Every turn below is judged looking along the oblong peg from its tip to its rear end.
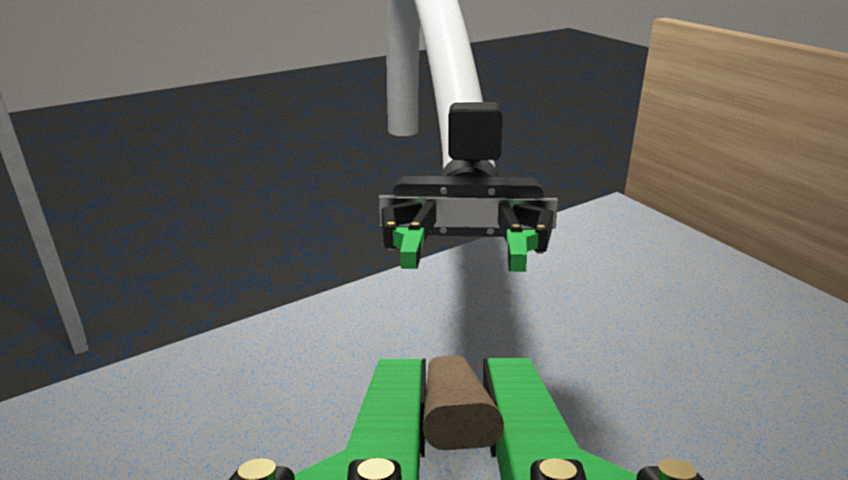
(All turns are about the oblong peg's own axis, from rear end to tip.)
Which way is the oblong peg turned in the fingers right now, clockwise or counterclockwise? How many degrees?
Clockwise, 4°
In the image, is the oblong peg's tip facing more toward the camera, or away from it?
Away
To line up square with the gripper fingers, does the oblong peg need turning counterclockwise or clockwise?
Counterclockwise
